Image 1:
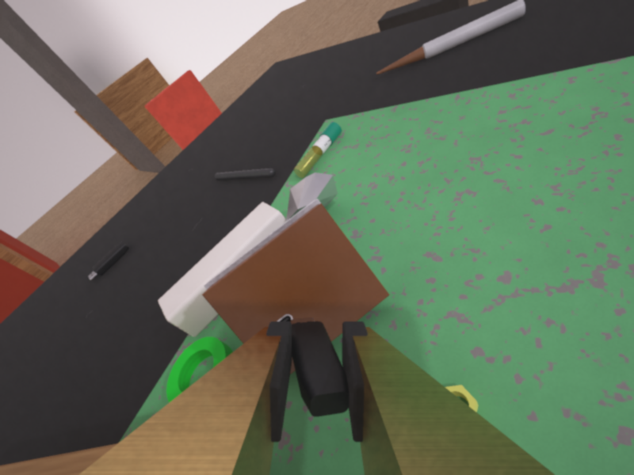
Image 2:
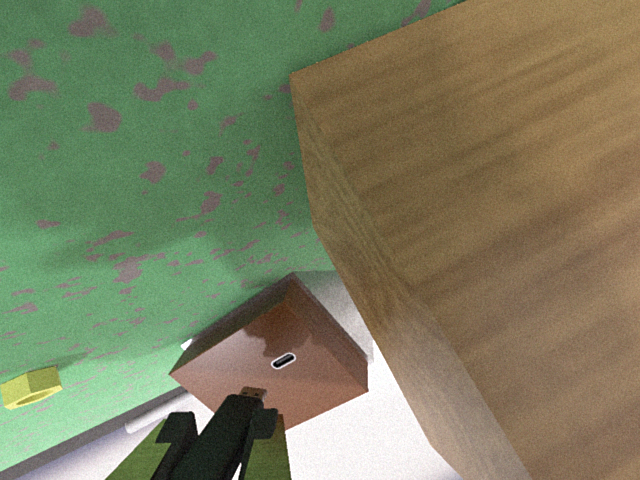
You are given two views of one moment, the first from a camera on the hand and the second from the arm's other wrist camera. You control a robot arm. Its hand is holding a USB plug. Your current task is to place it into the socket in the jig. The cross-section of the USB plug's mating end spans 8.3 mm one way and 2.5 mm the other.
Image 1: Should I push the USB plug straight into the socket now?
No. Swing the USB plug's rear end 4 degrees left and 12 degrees towards the camera, pivoting on its tip. Twist it 37 degrees counterclockwise, as seen from its rear end. Move the USB plug 7.5 mm left and 3.1 mm away from the camera. Then push it straight in.

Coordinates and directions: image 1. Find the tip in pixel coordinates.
[302, 320]

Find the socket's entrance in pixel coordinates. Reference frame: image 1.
[281, 324]

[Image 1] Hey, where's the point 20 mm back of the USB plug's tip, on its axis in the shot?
[314, 356]

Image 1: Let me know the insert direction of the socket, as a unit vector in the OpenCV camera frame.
[-0.12, -0.07, 0.99]

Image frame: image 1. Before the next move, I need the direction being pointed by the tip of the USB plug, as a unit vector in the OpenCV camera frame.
[-0.21, -0.26, 0.94]

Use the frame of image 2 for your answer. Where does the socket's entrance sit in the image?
[283, 360]

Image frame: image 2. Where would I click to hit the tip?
[255, 390]

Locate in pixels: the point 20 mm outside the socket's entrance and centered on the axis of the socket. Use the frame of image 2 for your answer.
[267, 415]

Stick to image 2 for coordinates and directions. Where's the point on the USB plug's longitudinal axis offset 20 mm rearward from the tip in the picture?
[223, 442]

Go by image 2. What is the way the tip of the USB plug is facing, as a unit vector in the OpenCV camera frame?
[0.18, -0.22, 0.96]

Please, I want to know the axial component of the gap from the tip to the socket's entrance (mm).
9.0

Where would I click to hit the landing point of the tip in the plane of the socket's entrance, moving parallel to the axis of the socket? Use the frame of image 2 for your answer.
[263, 368]

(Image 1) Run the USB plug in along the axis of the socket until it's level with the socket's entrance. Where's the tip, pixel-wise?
[300, 313]

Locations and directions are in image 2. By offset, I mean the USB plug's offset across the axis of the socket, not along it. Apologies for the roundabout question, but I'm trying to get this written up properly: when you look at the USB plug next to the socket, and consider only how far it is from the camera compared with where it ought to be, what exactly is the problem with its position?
It's too far from the camera

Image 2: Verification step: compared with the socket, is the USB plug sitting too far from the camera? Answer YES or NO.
YES
